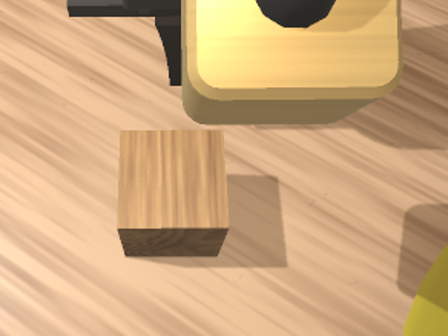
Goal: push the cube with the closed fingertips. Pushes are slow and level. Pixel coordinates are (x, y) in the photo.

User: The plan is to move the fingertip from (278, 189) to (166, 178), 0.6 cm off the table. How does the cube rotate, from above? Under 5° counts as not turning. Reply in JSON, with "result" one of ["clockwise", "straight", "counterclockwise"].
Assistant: {"result": "counterclockwise"}

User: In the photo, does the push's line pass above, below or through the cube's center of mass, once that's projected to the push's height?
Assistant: Above it

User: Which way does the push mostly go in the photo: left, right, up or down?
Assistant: left
